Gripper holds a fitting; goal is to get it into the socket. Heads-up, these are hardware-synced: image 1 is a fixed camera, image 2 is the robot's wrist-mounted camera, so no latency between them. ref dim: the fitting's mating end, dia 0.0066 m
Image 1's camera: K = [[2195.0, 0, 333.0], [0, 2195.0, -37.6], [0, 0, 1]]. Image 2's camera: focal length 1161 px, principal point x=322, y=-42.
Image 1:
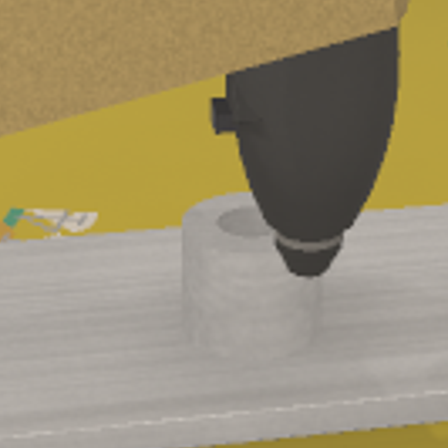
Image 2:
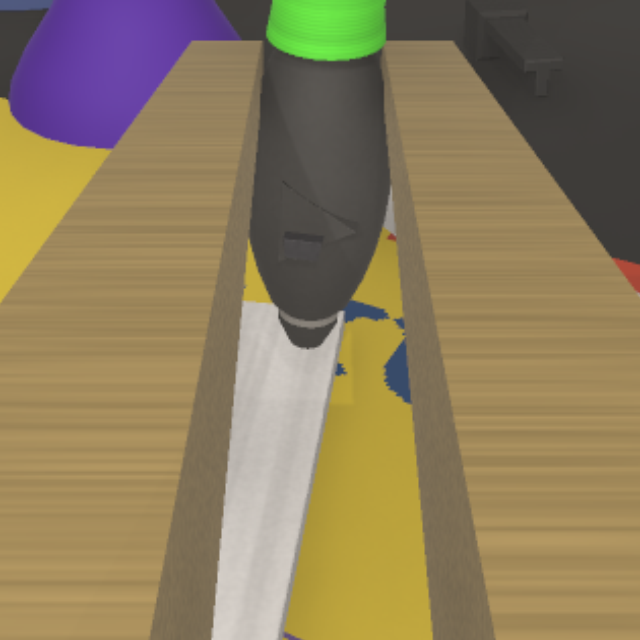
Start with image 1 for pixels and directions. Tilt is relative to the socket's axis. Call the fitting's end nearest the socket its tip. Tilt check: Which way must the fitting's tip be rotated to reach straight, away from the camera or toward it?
The tip must be rotated 2° toward the camera.

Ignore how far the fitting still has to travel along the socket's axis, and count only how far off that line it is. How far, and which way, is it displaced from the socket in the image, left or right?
6 mm right

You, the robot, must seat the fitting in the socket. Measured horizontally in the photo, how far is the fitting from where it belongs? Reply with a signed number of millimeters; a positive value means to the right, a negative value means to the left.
+6 mm

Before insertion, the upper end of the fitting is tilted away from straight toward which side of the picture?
Right

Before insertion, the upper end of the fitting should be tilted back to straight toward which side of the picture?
Left

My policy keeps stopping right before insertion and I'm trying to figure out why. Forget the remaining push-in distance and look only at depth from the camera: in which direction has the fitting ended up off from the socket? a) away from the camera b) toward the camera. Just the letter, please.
b
